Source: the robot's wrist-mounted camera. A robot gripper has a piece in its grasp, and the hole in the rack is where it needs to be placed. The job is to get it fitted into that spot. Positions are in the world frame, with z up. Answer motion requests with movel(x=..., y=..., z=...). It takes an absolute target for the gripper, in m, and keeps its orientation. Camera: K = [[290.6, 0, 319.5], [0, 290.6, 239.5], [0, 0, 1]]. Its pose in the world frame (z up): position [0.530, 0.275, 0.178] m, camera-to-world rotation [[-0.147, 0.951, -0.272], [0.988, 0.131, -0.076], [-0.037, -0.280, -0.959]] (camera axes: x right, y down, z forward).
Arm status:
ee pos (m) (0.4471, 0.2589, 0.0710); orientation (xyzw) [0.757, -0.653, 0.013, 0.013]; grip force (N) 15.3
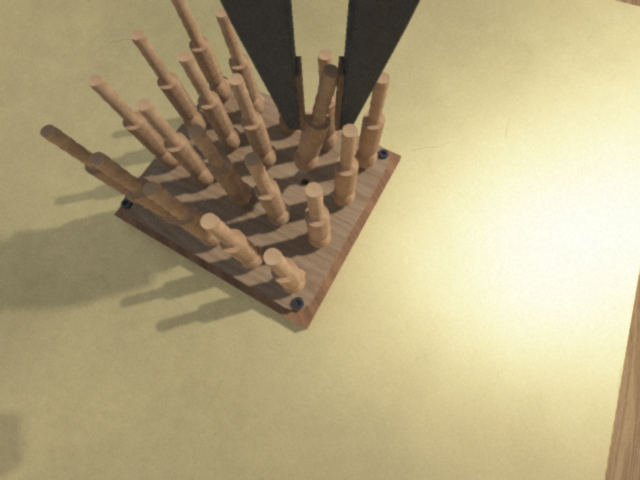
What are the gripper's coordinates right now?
(0.4471, 0.2589, 0.0710)
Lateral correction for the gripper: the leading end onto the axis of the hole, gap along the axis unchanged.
movel(x=0.4475, y=0.2593, z=0.0710)
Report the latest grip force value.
15.3 N
